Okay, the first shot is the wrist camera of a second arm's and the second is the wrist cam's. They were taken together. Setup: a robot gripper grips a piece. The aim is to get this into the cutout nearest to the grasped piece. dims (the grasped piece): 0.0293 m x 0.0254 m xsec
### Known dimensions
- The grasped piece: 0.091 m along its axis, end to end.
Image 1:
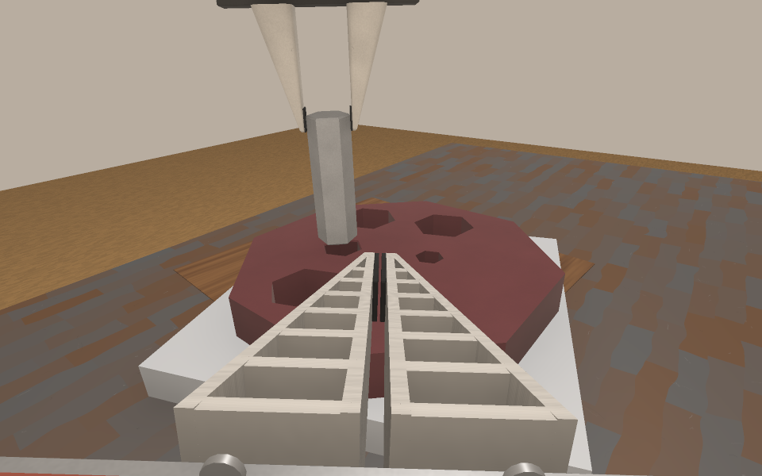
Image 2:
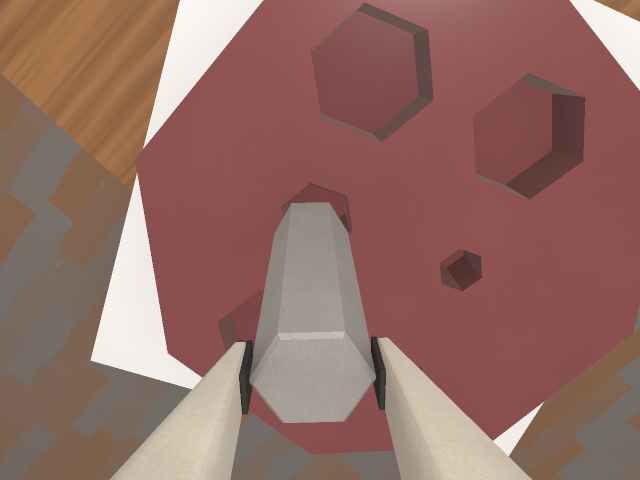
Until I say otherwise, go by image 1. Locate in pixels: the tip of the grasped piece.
(337,237)
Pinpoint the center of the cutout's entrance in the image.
(342,246)
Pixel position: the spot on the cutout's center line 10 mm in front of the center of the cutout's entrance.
(341,235)
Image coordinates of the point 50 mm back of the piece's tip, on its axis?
(332,173)
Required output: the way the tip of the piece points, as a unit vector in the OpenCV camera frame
[0.03, 0.89, 0.46]
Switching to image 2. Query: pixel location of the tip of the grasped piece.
(311,231)
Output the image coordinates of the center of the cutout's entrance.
(317,219)
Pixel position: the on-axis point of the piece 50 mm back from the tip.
(311,293)
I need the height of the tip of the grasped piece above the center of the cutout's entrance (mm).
9 mm
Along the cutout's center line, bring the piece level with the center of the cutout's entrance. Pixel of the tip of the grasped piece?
(310,224)
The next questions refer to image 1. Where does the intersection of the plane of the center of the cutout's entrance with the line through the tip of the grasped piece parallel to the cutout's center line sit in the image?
(338,248)
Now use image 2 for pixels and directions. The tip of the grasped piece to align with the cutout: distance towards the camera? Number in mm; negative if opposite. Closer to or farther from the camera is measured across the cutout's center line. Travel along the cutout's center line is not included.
2
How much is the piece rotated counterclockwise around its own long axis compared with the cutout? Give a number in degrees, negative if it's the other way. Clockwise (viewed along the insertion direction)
22
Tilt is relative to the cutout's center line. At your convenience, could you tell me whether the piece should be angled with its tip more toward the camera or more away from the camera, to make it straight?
Away
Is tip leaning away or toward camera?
toward
